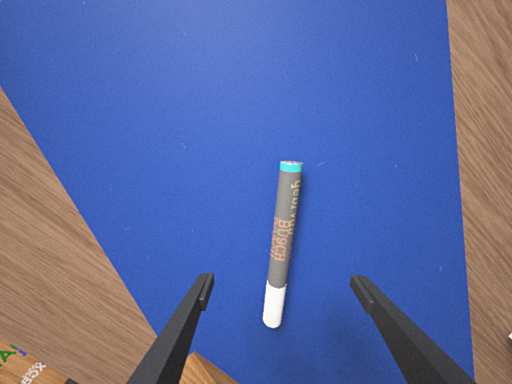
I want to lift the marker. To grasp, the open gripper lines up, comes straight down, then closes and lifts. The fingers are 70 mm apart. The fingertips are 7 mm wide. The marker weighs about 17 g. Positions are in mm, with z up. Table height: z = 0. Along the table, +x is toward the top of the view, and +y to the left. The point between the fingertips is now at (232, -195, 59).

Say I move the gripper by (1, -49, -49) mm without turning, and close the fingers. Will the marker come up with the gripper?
No

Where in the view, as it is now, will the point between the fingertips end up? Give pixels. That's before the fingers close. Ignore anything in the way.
(339, 233)

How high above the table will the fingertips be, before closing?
9 mm
